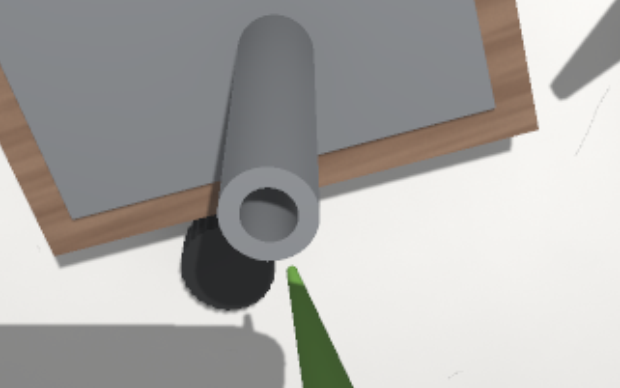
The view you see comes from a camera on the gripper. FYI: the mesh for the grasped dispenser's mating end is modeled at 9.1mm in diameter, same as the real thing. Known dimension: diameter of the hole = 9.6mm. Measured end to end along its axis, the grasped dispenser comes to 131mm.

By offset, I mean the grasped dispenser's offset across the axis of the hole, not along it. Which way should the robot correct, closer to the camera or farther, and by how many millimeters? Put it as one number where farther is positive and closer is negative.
-9.0 mm
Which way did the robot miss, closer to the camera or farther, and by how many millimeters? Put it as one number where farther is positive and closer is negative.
+9.0 mm
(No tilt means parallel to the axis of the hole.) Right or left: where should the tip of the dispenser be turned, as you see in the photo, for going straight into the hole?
right
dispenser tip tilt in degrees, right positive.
-8
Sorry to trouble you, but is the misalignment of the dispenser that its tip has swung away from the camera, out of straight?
Yes
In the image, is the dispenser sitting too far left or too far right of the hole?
Right
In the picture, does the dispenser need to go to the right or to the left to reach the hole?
It needs to go to the left.
